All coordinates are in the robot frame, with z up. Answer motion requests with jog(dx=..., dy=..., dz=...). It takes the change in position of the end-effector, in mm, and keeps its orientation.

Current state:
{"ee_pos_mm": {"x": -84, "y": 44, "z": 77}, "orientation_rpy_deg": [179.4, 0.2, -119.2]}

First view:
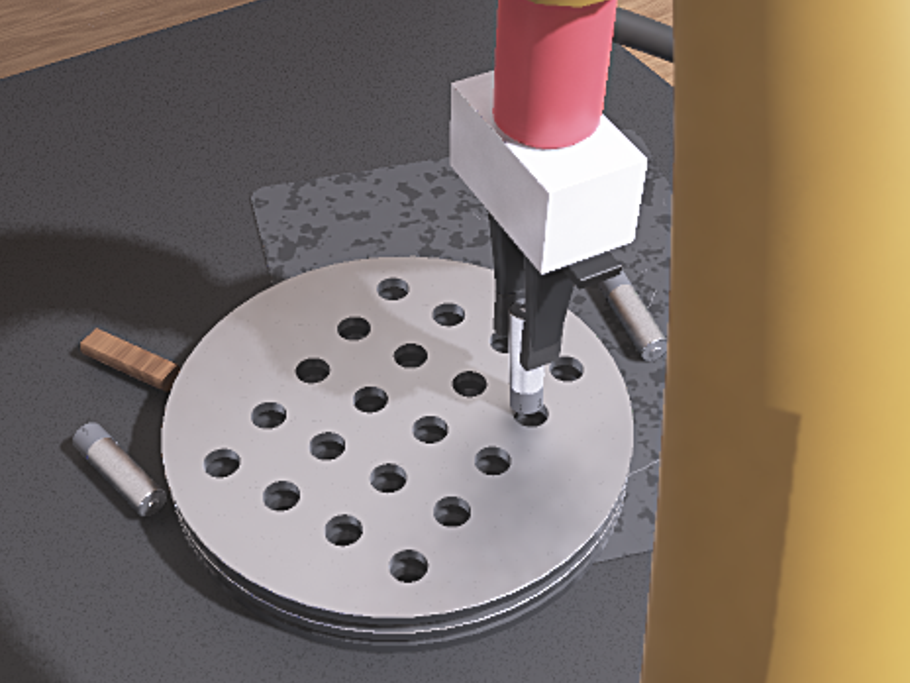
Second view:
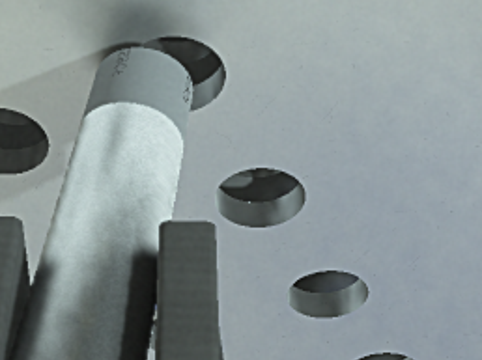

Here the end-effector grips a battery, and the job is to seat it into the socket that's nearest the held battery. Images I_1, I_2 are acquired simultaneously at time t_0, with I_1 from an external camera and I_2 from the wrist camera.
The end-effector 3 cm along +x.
jog(dx=30, dy=0, dz=0)
